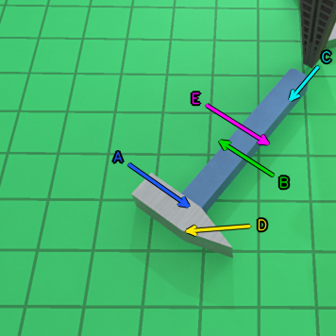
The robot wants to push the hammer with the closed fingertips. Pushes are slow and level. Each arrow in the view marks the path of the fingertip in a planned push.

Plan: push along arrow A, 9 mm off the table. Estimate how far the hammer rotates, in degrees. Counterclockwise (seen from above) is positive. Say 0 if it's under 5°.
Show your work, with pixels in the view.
The push goes from [129, 164] to [187, 205].
In the view, it goes mostly right.
The center of mass is at [186, 205].
The push's line passes through the center of mass.
Pushing right, through the center of mass, slides it with almost no turn.
Answer: 0
